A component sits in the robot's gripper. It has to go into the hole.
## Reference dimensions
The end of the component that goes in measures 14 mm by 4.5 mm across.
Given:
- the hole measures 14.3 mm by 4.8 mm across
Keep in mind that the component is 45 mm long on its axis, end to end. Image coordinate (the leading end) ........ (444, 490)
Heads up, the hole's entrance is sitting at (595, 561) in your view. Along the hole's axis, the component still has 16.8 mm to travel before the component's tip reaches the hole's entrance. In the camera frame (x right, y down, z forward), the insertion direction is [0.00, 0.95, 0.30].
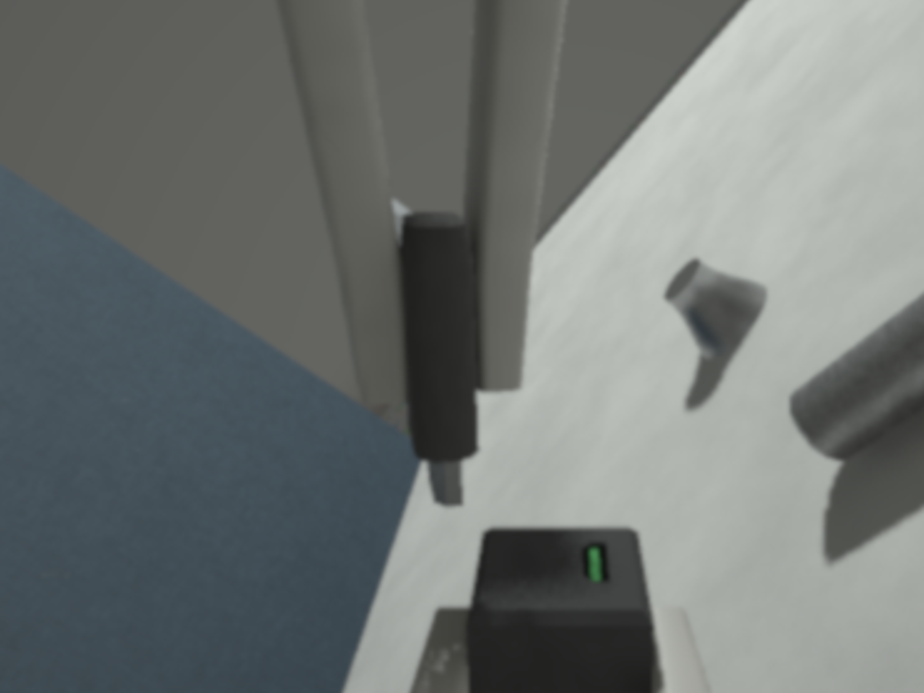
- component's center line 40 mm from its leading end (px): (434, 254)
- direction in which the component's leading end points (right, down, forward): [0.00, 0.95, 0.30]
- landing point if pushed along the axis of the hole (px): (448, 578)
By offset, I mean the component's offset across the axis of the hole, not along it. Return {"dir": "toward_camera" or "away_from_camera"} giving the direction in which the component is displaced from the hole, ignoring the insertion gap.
{"dir": "toward_camera"}
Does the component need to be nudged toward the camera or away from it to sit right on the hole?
Away from it
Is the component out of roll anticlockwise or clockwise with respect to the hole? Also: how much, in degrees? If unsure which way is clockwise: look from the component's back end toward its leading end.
anticlockwise, 13.5°
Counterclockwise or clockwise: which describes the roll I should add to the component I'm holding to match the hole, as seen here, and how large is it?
Clockwise, 13.5°.
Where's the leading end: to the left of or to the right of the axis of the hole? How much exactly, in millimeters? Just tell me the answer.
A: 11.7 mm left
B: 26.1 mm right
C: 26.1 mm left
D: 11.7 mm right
C
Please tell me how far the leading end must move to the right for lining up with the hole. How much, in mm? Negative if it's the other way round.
26.1
